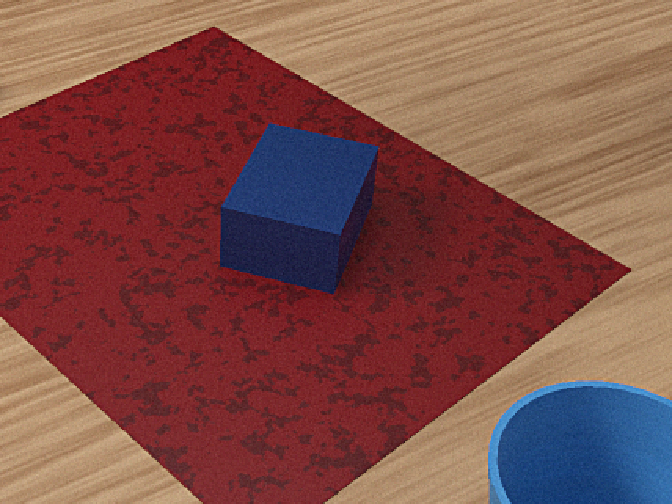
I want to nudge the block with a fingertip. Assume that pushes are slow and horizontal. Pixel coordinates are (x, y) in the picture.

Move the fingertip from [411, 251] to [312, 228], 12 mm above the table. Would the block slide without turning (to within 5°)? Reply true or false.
false
